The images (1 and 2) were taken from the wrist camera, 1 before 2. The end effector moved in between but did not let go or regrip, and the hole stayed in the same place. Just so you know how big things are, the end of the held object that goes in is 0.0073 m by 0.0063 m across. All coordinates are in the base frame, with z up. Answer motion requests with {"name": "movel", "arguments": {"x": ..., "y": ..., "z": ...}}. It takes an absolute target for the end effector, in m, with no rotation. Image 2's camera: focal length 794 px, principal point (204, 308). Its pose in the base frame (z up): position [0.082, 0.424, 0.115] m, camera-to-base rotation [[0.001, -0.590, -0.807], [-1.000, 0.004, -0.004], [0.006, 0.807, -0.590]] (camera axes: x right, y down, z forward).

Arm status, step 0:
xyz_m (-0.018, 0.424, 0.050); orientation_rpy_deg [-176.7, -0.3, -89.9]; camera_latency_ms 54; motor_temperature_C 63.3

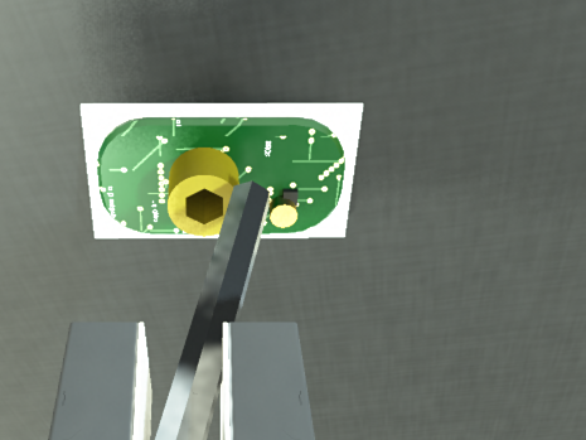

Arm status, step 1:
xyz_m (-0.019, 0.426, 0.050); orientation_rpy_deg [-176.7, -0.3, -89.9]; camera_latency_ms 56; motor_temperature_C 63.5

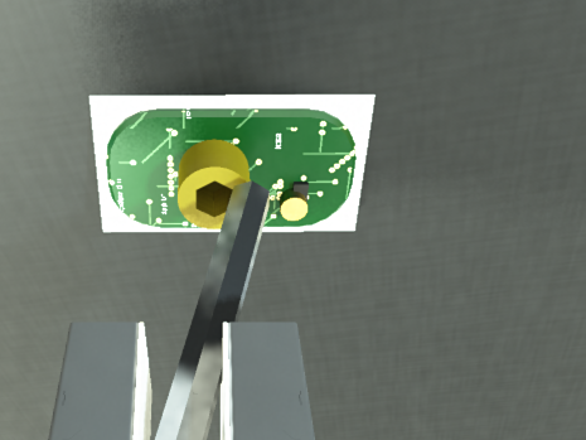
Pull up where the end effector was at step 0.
(-0.018, 0.424, 0.050)
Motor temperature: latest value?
63.5 C
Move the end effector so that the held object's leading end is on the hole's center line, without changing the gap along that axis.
{"name": "movel", "arguments": {"x": -0.021, "y": 0.433, "z": 0.051}}
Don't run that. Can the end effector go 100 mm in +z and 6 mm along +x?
{"name": "movel", "arguments": {"x": -0.013, "y": 0.426, "z": 0.150}}
